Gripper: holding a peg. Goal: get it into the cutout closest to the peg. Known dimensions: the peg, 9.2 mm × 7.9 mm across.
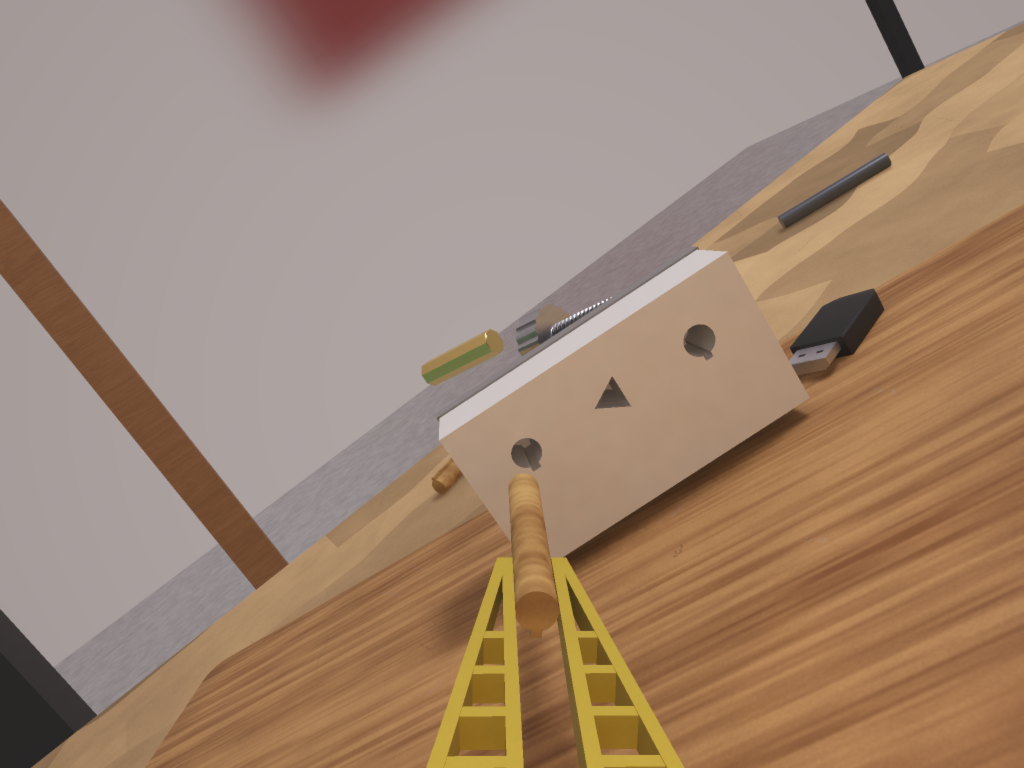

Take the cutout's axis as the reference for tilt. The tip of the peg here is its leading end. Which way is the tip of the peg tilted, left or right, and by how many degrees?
Right, 4 degrees
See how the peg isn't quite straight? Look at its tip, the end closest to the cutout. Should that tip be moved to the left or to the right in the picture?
Left
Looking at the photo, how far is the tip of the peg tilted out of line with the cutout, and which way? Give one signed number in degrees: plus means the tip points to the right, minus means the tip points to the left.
4°
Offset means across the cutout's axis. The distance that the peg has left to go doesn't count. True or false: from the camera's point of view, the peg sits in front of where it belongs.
False
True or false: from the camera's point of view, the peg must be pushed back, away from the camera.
False
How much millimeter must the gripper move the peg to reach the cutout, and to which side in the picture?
4 mm to the right
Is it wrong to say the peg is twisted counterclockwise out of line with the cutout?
Yes
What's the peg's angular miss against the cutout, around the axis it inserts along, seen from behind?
33 degrees clockwise
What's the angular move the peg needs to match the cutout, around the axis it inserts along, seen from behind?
33 degrees counterclockwise
